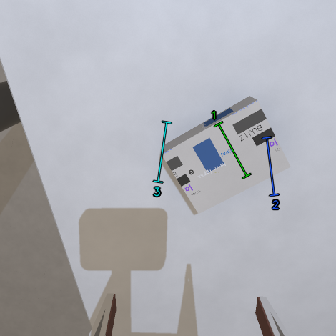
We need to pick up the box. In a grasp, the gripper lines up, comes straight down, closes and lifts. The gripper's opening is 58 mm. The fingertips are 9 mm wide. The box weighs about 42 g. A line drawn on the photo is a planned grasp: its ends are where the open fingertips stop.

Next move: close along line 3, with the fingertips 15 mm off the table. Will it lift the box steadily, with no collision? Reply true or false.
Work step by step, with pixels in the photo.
Open fingertips: (158, 181) and (166, 122)
Way in: clear.
The fingers overlap it by 12 mm from their tips.
They meet a corner or a slope.
That's too steep for friction to hold.
Answer: false
